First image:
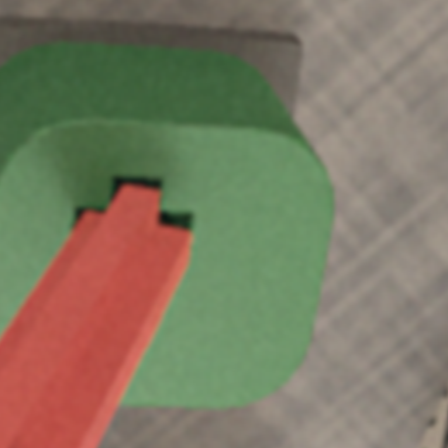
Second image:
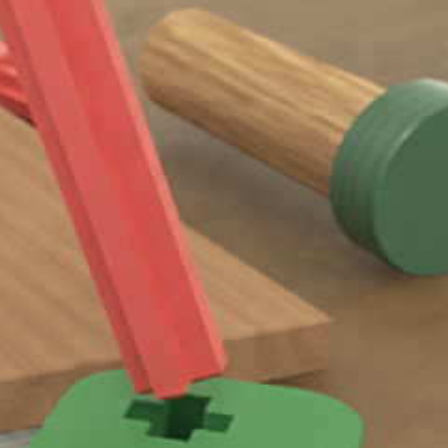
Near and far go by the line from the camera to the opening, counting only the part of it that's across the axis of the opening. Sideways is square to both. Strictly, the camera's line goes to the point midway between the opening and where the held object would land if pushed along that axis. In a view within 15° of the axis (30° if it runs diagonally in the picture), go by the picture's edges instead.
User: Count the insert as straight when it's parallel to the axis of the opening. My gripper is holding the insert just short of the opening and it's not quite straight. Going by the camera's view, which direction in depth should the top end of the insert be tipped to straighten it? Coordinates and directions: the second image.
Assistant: Toward the camera
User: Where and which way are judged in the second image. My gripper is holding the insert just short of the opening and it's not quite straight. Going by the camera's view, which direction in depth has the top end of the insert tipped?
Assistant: Away from the camera
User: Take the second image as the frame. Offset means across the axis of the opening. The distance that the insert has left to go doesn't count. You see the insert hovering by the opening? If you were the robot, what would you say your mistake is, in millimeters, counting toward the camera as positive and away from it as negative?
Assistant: -1.6 mm
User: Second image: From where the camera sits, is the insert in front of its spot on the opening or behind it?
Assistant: behind
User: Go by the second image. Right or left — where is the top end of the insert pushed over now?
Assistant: It is pushed over to the left.
